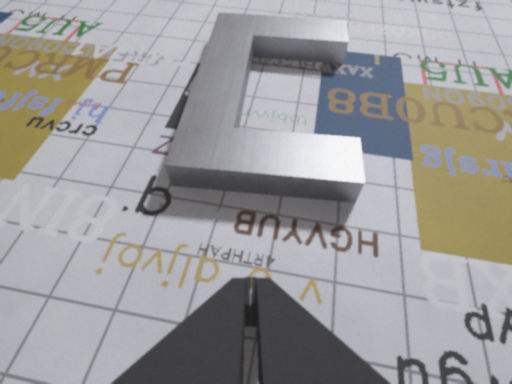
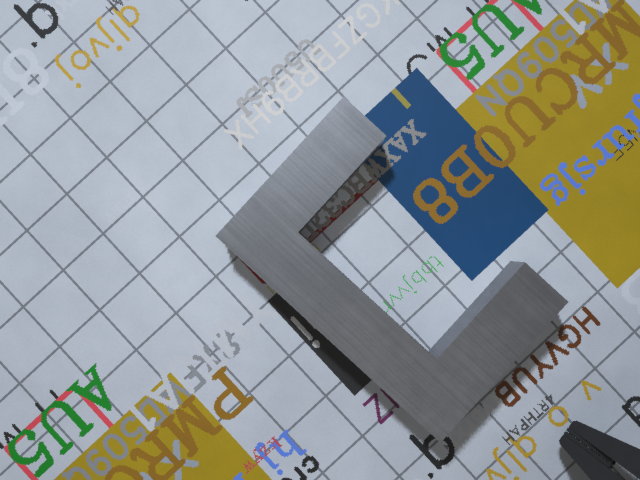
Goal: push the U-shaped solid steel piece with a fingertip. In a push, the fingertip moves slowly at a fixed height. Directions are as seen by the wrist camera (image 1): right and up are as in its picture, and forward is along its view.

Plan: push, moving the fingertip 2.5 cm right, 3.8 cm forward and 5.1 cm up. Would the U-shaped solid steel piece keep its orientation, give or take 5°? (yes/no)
no

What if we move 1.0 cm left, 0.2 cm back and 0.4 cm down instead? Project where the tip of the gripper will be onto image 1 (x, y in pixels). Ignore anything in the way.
[225, 299]

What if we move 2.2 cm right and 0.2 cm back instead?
[309, 287]
